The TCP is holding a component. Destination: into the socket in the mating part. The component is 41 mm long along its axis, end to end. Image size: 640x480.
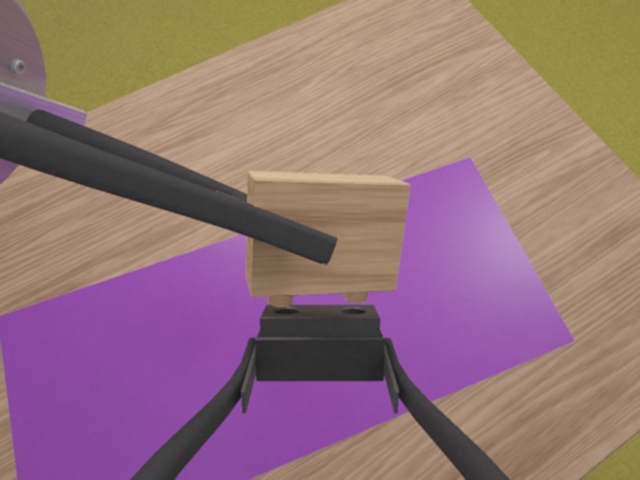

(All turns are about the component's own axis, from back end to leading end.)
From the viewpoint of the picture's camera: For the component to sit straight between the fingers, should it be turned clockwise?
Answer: Yes

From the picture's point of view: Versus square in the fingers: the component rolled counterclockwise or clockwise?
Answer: Counterclockwise

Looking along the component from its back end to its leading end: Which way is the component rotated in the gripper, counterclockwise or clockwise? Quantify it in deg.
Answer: Counterclockwise, 16 degrees
